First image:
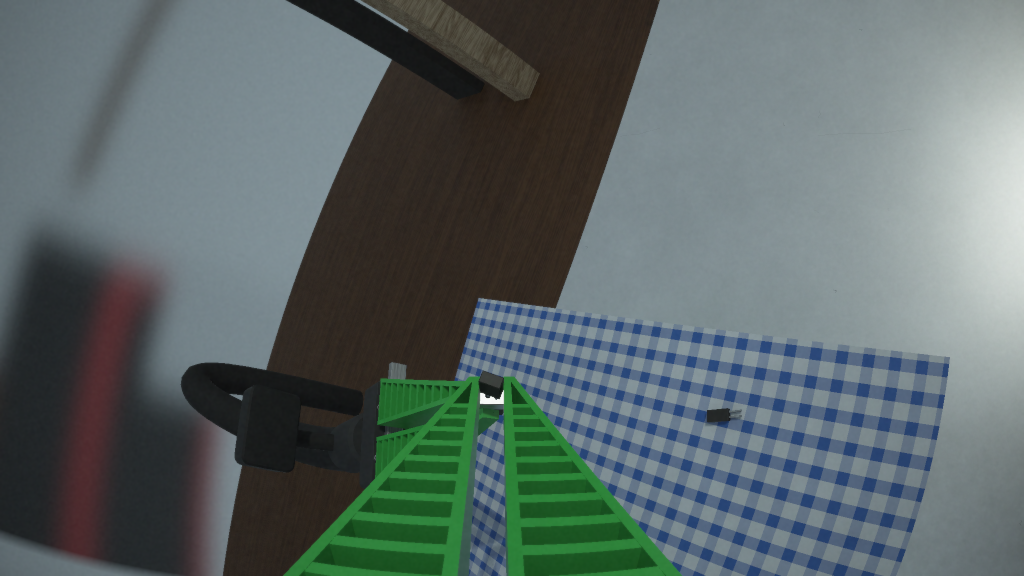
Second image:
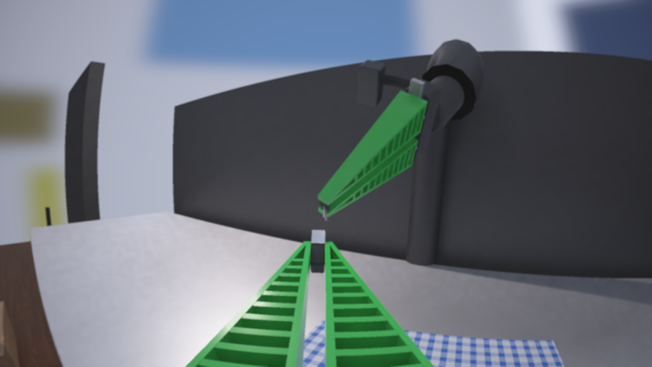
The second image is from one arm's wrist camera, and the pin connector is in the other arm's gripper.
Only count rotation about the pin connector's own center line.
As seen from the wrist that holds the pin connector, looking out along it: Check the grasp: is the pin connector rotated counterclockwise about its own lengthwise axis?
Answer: no
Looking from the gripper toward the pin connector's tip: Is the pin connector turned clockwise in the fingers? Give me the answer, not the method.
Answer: yes
